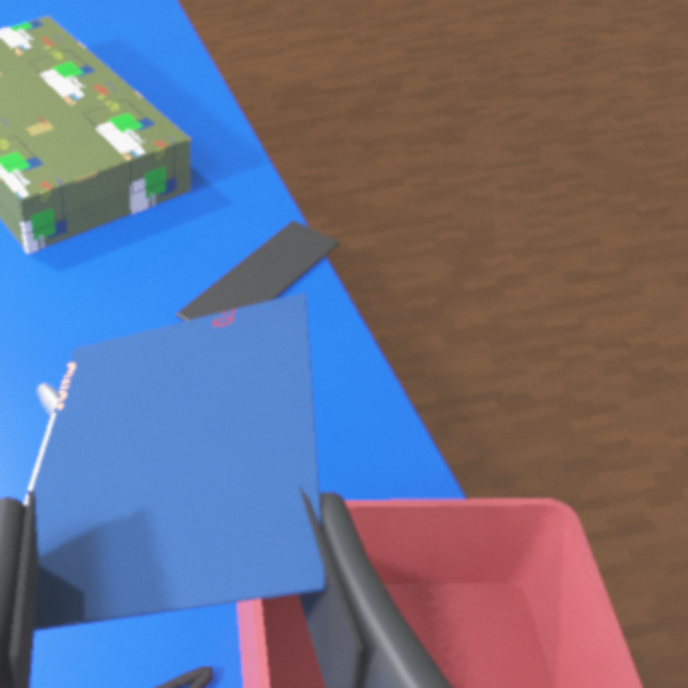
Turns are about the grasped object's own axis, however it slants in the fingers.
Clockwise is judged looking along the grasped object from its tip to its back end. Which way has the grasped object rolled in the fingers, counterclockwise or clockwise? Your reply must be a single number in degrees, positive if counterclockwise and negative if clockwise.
-19.6

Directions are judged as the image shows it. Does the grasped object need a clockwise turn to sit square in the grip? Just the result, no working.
Yes

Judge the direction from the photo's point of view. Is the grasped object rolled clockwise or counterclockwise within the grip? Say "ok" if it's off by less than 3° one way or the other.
Counterclockwise
